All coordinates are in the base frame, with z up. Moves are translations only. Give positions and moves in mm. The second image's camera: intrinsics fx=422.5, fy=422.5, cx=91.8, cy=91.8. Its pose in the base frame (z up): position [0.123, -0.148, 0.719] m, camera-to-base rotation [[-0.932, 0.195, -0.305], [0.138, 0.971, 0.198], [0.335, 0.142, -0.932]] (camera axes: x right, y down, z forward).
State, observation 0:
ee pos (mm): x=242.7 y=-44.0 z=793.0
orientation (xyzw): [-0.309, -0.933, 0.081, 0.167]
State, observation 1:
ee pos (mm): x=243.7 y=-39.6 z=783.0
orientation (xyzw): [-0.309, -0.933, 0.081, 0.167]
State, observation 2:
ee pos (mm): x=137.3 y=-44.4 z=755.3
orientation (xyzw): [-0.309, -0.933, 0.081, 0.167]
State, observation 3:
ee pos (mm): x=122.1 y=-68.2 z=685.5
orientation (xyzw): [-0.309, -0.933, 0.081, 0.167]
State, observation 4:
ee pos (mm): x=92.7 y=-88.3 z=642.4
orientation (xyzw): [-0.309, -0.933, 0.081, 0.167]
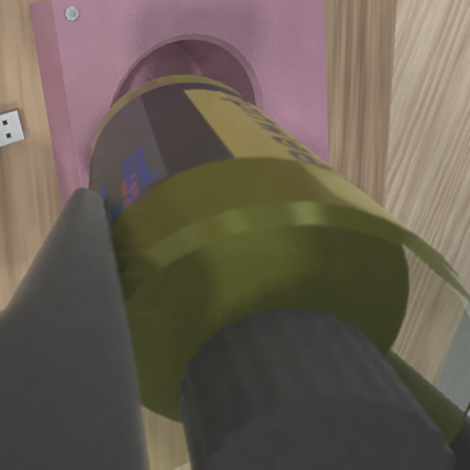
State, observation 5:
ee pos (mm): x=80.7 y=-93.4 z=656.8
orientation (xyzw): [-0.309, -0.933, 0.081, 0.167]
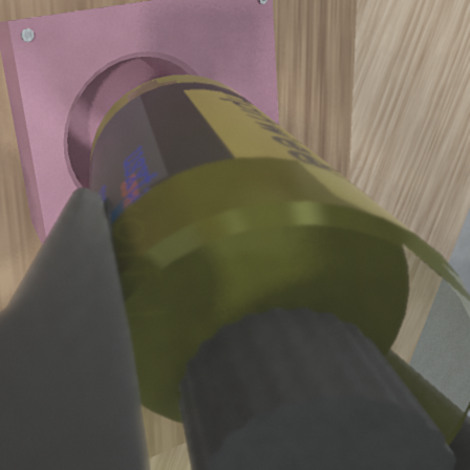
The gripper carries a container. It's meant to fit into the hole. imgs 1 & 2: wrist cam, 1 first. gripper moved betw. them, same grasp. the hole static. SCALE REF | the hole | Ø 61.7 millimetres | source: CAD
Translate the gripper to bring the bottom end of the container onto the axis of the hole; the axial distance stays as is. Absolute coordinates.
x=78.3 y=-93.3 z=656.8
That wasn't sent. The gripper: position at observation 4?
x=92.7 y=-88.3 z=642.4
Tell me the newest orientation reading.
[-0.309, -0.933, 0.081, 0.167]
